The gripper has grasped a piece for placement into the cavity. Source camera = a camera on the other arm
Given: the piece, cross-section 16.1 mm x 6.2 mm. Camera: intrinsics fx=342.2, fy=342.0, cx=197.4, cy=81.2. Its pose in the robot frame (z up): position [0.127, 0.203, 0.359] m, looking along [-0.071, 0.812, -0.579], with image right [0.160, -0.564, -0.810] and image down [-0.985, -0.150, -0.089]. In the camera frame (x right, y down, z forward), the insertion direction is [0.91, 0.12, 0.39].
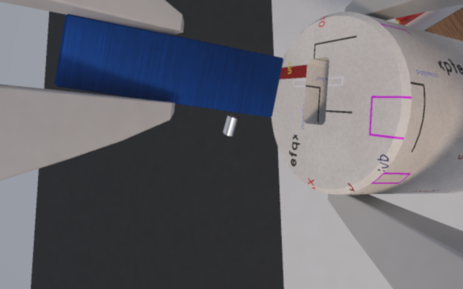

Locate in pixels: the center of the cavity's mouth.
(315, 90)
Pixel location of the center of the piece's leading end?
(273, 86)
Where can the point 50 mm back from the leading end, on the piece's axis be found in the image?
(80, 53)
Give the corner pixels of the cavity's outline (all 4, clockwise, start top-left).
(307, 59), (329, 56), (325, 125), (302, 123)
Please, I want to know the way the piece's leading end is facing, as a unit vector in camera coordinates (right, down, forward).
[0.94, 0.16, 0.29]
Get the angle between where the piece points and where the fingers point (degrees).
12 degrees
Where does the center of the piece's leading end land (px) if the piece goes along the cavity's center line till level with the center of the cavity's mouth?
(308, 91)
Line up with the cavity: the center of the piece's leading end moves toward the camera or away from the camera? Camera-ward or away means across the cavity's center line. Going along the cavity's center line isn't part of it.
toward
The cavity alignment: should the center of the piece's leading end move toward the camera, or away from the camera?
toward
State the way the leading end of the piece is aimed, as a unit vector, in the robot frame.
[-0.03, -0.32, -0.95]
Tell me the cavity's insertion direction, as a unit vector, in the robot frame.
[0.00, -0.22, -0.98]
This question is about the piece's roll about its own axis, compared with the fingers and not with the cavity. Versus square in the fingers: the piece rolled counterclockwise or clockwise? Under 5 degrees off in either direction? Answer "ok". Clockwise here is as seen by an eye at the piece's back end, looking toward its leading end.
clockwise
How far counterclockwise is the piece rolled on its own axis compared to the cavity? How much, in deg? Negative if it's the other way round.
-9
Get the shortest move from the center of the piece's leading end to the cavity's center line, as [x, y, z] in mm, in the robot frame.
[0.7, -2.7, 0.6]
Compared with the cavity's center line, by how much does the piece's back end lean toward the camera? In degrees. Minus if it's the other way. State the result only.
-6
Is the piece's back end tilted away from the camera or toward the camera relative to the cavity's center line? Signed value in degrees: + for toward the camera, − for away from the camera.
-6
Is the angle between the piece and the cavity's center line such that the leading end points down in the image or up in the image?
down
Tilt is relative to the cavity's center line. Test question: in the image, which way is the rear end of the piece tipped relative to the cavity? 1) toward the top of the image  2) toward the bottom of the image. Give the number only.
1
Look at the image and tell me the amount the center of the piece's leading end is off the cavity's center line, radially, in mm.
3 mm
